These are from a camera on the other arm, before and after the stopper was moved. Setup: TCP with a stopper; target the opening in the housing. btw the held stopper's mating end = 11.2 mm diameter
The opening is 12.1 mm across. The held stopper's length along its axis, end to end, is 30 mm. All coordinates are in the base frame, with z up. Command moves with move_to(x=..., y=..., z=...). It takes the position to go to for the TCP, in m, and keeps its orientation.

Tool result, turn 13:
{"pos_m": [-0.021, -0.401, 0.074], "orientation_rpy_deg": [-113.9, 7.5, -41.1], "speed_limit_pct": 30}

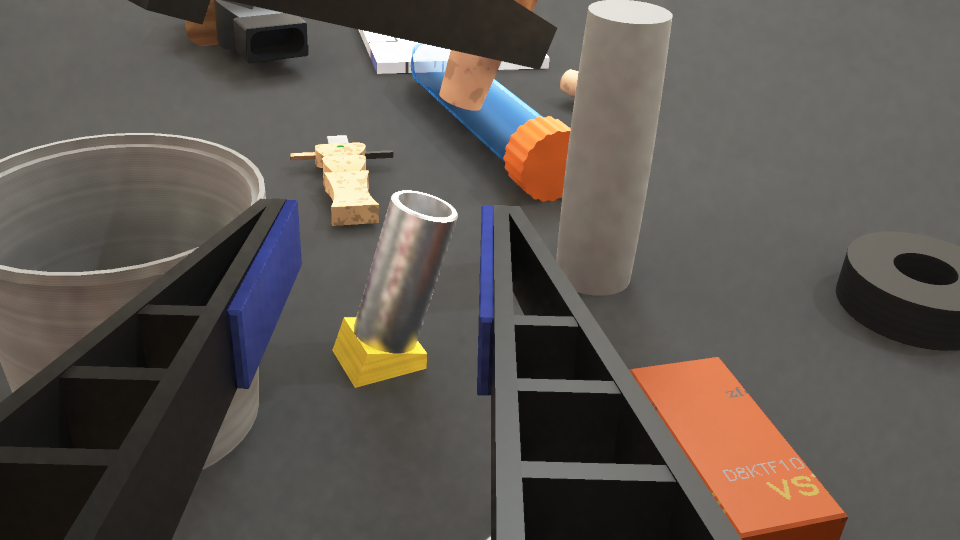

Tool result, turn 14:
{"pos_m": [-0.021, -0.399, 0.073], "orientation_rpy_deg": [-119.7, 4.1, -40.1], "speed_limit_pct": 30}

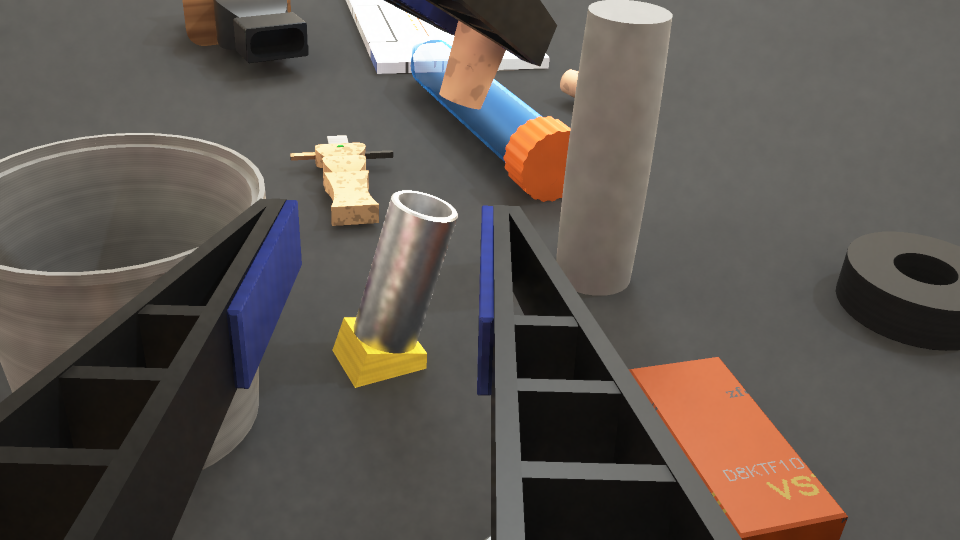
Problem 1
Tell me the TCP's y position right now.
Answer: -0.399
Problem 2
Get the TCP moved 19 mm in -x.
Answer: move_to(x=-0.040, y=-0.399, z=0.073)
